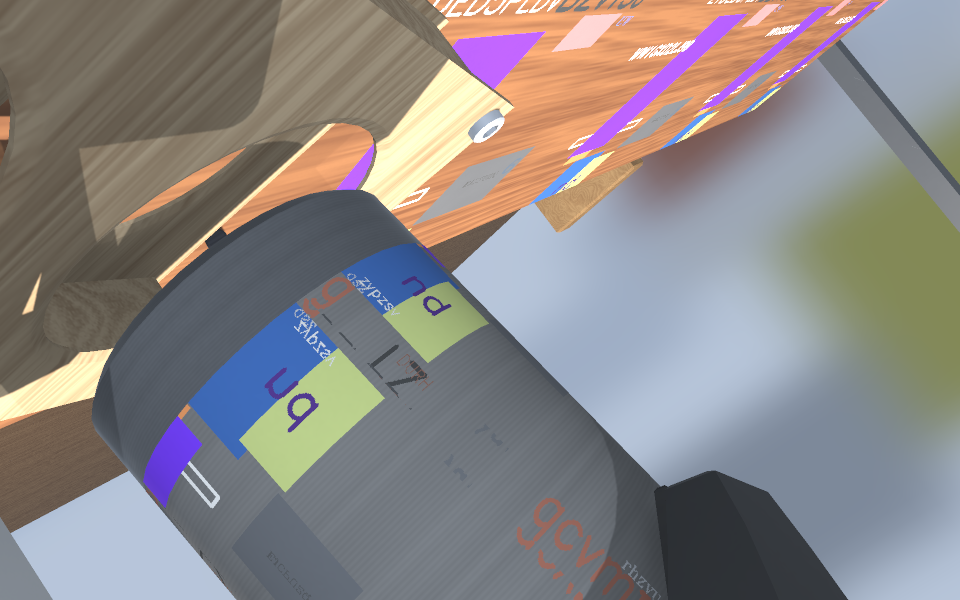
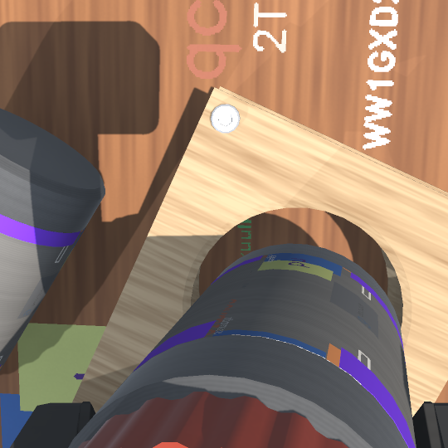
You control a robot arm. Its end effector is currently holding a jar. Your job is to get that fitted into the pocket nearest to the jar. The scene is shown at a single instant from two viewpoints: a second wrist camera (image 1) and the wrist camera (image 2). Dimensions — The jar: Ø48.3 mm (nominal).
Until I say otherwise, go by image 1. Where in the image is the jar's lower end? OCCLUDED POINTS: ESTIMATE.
(243, 308)
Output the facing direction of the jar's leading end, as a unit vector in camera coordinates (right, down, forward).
[-0.69, -0.70, 0.17]
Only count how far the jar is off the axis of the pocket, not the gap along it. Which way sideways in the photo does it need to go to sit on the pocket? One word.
right
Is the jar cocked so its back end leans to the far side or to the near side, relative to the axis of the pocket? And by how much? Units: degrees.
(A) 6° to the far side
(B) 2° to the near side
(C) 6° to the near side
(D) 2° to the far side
C
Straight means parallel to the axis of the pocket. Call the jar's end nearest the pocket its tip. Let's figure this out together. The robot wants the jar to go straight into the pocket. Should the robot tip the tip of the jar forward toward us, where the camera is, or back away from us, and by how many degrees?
Forward toward us, 6 degrees.
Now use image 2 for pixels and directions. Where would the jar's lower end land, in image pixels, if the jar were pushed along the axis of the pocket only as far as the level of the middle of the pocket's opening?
(295, 327)
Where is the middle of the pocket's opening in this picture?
(295, 312)
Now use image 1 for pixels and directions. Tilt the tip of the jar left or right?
Right
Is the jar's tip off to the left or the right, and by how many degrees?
The left, 7°
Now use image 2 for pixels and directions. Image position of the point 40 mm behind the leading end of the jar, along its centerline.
(272, 418)
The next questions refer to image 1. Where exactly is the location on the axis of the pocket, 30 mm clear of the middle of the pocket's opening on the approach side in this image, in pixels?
(347, 417)
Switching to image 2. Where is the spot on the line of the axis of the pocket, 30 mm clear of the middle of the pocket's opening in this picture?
(302, 362)
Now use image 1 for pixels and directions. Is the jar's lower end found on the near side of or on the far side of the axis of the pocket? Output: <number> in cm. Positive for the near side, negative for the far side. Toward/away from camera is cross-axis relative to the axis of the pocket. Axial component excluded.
0.26
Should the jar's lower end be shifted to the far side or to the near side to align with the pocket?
far side
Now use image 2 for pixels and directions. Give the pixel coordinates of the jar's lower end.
(296, 342)
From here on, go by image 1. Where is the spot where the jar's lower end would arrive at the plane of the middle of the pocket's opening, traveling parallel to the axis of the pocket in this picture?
(206, 255)
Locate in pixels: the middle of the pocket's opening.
(228, 248)
